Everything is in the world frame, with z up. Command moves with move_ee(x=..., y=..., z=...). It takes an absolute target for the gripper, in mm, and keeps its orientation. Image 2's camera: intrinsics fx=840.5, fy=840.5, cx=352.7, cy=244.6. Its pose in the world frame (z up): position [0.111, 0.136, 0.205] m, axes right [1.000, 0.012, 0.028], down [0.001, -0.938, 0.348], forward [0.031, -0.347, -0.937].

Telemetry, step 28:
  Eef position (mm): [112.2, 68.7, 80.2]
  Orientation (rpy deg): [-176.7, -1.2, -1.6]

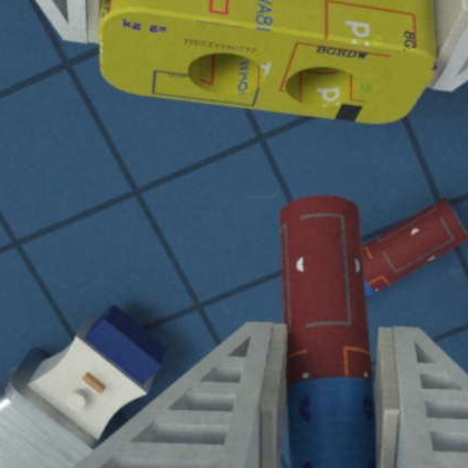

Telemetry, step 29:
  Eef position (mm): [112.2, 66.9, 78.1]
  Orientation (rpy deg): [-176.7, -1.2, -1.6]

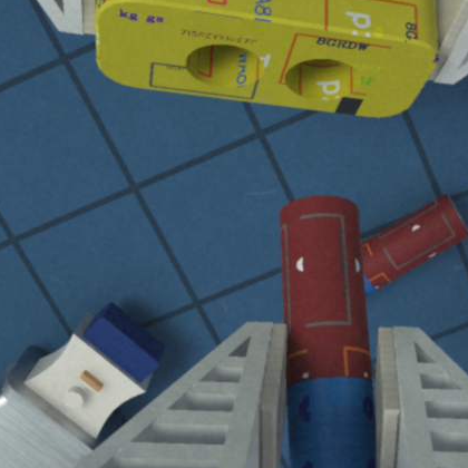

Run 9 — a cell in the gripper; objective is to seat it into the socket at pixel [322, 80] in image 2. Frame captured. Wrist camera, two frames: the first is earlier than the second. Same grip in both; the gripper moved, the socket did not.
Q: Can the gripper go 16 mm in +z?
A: move_ee(x=112.2, y=66.9, z=94.1)

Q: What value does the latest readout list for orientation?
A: [-176.7, -1.2, -1.6]

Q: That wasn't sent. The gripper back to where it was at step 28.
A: move_ee(x=112.2, y=68.7, z=80.2)

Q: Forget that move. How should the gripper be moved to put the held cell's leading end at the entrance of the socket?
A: move_ee(x=112.7, y=86.5, z=54.7)
